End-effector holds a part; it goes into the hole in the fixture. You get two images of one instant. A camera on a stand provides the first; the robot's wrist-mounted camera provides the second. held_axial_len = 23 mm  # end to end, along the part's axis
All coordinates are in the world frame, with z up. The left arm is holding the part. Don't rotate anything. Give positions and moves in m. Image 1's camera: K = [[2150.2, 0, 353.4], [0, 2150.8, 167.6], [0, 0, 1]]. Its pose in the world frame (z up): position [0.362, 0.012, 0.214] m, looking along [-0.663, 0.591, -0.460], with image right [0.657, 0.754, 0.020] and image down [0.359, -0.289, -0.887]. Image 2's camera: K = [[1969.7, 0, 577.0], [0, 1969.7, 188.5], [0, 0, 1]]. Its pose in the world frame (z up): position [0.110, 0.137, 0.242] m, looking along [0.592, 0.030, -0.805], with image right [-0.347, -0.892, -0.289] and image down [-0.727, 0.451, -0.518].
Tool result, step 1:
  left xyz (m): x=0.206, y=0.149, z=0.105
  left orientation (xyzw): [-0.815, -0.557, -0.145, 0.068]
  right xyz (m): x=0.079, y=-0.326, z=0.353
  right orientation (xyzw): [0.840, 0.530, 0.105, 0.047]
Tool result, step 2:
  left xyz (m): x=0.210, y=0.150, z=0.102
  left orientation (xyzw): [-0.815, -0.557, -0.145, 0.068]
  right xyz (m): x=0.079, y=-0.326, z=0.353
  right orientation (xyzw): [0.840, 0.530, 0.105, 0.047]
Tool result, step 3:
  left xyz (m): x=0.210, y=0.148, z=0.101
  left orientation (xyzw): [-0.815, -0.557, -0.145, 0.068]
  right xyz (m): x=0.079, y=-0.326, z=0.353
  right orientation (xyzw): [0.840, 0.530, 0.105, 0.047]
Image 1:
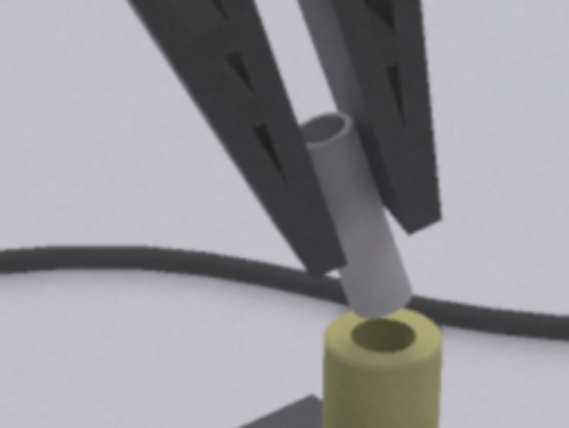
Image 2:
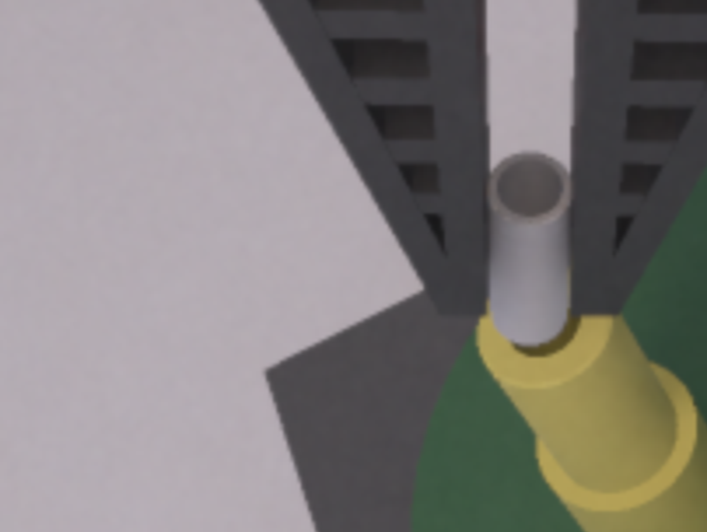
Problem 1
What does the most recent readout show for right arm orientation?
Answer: [0.840, 0.530, 0.105, 0.047]

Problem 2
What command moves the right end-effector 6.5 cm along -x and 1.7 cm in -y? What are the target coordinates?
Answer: x=0.014, y=-0.343, z=0.353
